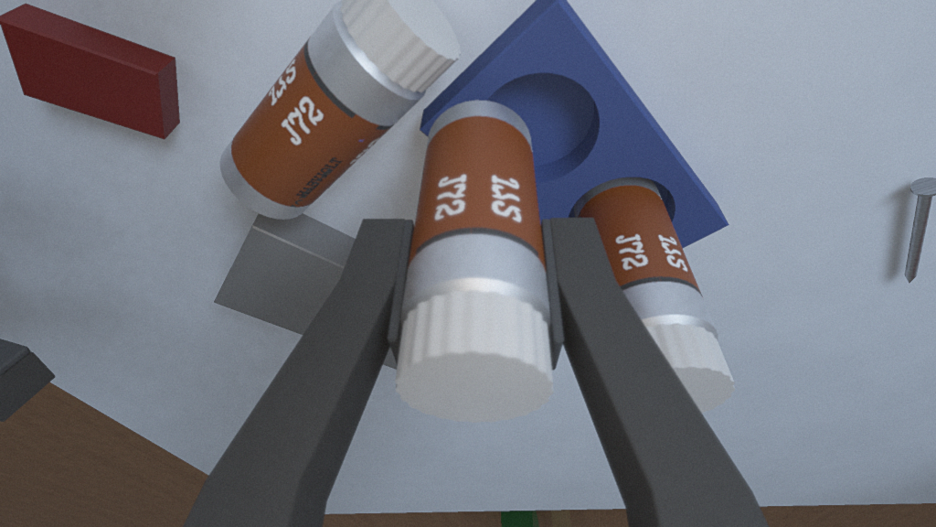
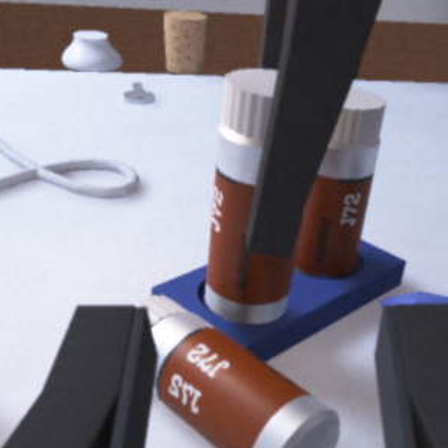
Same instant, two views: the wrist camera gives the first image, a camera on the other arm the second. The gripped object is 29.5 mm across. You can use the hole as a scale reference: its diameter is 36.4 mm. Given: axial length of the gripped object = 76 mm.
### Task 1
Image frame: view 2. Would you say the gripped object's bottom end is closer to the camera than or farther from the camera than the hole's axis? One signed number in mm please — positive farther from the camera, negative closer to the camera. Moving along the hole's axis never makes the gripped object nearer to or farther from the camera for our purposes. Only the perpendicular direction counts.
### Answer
-16.9

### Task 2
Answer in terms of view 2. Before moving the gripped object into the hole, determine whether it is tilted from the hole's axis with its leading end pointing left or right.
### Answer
Left

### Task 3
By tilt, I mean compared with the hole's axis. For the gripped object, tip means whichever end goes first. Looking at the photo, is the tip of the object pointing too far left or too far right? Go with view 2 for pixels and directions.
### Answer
It's pointing too far left.
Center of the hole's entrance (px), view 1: (536, 133)
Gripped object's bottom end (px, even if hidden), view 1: (479, 144)
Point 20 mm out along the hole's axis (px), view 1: (542, 173)
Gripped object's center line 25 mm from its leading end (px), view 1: (478, 202)
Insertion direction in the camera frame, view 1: [0.03, -0.73, 0.68]
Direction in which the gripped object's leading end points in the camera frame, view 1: [0.03, -0.75, 0.66]
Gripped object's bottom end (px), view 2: (245, 304)
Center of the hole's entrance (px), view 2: (244, 293)
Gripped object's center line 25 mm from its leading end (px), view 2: (253, 242)
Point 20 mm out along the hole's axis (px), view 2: (248, 247)
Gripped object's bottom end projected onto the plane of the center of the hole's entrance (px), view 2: (244, 318)
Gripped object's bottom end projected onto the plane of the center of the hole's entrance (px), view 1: (479, 132)
